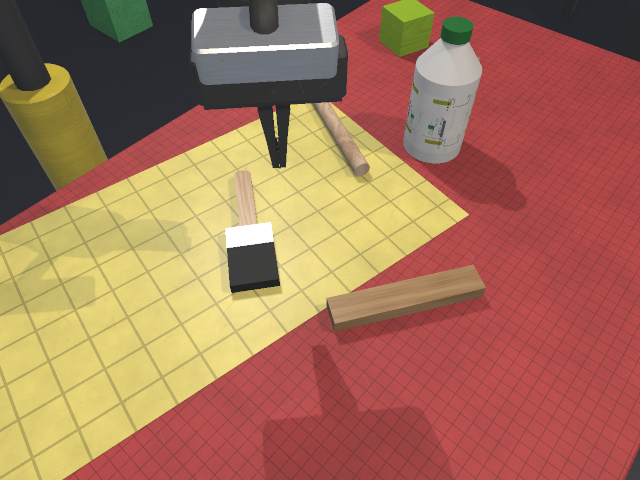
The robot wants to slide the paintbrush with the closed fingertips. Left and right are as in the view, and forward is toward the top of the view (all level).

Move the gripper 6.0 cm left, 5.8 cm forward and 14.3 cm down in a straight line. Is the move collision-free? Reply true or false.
false
